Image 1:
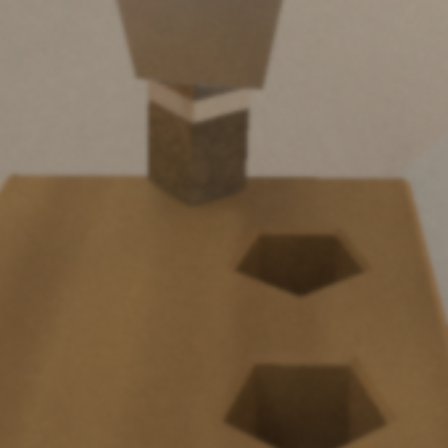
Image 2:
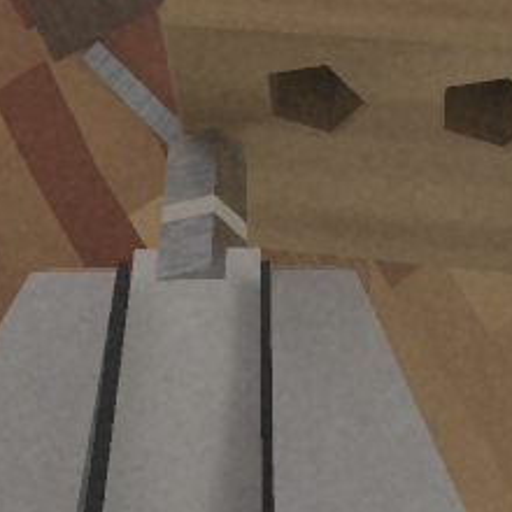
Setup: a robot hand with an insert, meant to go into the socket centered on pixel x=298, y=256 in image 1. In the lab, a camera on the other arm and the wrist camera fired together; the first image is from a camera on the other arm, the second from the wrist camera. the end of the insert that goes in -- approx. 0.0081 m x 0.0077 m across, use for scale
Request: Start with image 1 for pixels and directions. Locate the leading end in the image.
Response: (198, 177)
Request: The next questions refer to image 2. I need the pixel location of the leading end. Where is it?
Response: (204, 155)
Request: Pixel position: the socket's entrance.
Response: (311, 102)
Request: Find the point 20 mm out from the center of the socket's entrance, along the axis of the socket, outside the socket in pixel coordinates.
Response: (279, 306)
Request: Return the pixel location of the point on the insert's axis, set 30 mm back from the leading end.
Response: (185, 486)
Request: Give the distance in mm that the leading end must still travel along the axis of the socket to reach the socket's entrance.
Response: 0.8 mm
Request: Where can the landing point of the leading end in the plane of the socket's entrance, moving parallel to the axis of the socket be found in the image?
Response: (206, 148)
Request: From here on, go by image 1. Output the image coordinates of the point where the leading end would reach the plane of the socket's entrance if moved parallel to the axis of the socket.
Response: (198, 187)
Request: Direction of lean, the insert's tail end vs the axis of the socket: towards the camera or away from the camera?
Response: towards
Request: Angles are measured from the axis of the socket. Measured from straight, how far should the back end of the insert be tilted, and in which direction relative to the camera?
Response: 10°, away from the camera
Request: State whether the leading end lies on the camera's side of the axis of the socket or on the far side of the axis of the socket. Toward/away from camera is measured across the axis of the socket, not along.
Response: far side
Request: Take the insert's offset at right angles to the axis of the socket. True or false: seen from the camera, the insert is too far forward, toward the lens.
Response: False
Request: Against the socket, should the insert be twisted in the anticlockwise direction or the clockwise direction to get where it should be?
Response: anticlockwise
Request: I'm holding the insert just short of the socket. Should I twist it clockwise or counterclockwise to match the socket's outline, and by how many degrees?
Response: Counterclockwise, 5 degrees.
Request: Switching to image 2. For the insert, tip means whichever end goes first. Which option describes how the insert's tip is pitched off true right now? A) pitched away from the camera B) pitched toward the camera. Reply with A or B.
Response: A
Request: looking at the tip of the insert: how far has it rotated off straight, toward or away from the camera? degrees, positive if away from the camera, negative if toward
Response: +5°
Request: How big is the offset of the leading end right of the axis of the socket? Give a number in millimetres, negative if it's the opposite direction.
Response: -9.1
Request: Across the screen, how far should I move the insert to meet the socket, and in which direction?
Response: 9.1 mm to the right
